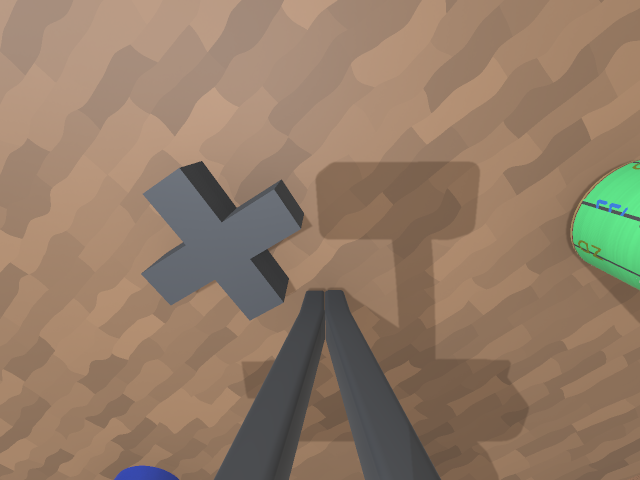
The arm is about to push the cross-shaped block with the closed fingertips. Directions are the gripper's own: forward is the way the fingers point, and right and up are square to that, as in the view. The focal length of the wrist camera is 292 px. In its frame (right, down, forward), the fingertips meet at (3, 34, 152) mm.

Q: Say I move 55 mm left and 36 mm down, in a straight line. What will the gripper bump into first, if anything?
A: Nothing

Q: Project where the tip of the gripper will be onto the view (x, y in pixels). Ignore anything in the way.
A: (229, 359)

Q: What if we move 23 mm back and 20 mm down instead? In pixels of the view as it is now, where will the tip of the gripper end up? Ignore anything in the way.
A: (325, 369)

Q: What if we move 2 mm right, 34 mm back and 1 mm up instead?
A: (331, 351)

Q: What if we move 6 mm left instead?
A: (313, 305)
